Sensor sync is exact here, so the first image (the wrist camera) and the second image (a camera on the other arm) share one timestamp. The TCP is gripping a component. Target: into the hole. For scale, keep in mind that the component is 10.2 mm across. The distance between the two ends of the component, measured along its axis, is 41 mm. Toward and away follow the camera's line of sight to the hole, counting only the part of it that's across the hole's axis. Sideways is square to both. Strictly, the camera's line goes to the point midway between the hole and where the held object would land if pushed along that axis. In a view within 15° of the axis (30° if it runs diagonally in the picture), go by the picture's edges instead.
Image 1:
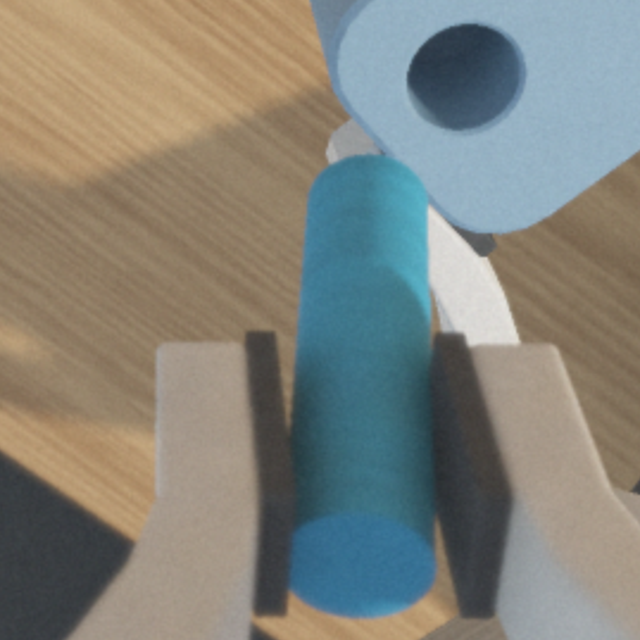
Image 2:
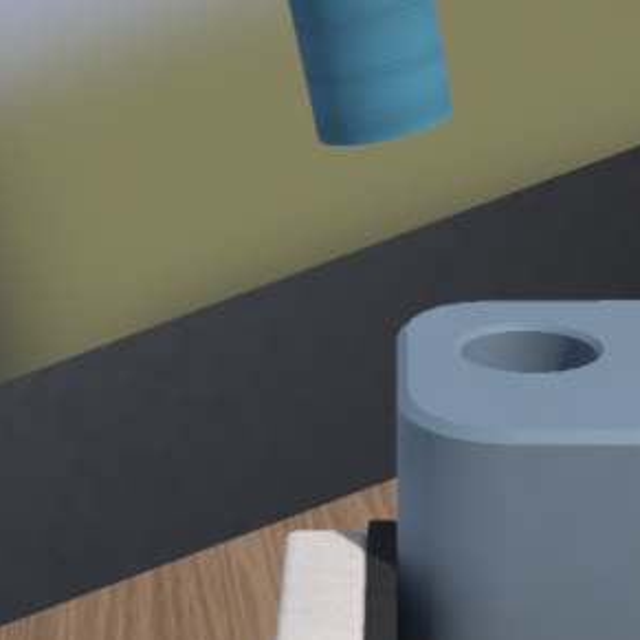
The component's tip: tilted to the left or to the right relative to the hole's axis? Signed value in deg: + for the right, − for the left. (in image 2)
+11
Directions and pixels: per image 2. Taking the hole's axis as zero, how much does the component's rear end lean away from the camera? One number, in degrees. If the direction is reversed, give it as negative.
-3
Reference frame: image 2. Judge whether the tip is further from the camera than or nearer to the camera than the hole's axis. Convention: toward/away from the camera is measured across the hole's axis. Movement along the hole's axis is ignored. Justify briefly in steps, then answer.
Image 2: tip at [385, 124], hole at [528, 347]
Image 1: tip at [367, 204], hole at [464, 79]
Let g be the gap along the axis, d the offset away from image 2's camera, and s the offset to the right in image 2
s ≈ -11.2 mm
In image 2 it looks 16.0 mm out along the axis: 0.94 g + 0.33 d + 0.02 s = 16.0
In image 1 it looks 6.0 mm out along the axis: 0.41 g - 0.9 d - 0.18 s = 6.0
Solving: g = 16.2 mm, d = 3.0 mm
Answer: Further
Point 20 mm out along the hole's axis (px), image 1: [506, 171]
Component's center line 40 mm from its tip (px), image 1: [357, 551]
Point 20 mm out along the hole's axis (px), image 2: [541, 75]
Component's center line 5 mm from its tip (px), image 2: [371, 55]
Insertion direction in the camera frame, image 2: [0.01, 0.89, 0.46]
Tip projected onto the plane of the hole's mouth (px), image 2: [385, 333]
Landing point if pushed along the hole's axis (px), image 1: [347, 129]
